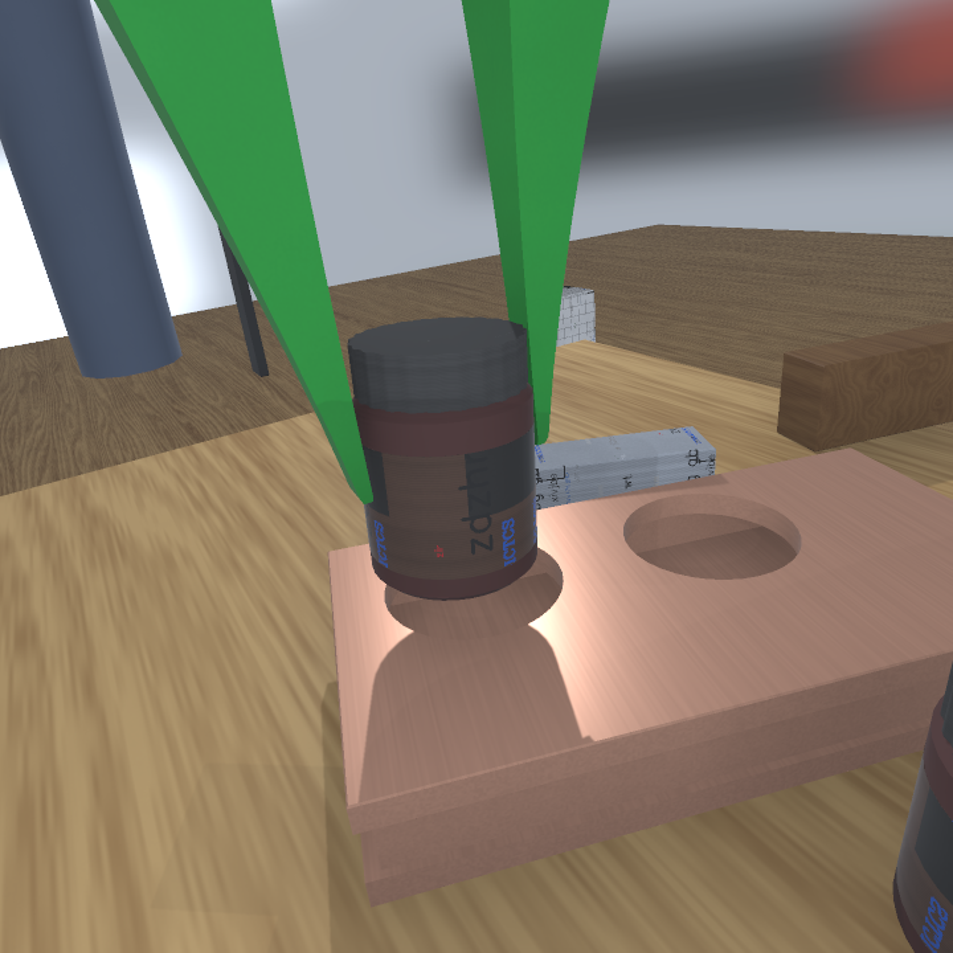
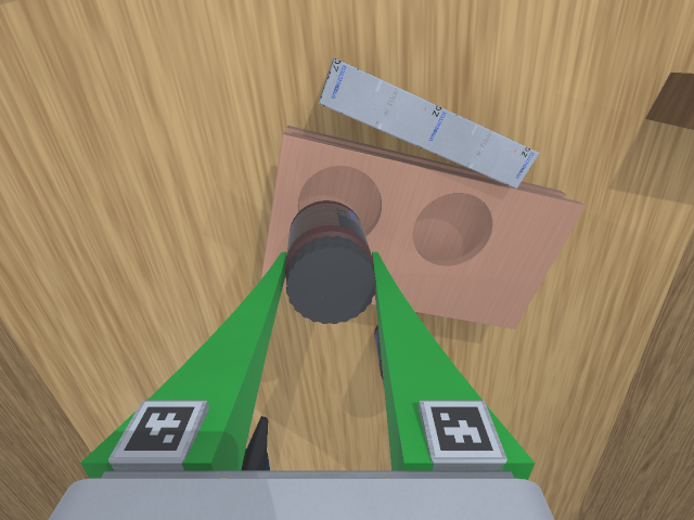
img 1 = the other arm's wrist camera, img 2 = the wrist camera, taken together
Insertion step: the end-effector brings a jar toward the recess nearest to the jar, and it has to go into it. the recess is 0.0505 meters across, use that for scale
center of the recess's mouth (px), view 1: (473, 582)
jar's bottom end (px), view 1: (455, 559)
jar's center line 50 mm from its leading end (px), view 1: (439, 367)
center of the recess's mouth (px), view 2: (340, 207)
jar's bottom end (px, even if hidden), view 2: (326, 234)
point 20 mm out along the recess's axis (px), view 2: (341, 220)
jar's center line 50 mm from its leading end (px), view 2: (330, 278)
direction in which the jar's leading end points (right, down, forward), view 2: [-0.09, -0.47, 0.88]
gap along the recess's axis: 16.0 mm
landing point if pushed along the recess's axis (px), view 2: (326, 223)
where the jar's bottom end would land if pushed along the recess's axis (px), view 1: (462, 610)
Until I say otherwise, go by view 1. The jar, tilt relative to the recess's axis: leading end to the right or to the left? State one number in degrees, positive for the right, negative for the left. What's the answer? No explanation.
-2
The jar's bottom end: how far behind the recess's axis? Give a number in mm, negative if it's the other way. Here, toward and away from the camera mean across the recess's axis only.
-12.4
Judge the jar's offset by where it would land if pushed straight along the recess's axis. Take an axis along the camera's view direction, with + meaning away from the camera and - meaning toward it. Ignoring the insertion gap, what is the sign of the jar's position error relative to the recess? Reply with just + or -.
-
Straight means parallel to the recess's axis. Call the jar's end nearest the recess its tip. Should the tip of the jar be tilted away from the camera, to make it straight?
Yes
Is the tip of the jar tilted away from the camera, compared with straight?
No
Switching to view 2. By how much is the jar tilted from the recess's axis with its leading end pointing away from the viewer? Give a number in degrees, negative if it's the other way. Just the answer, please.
1
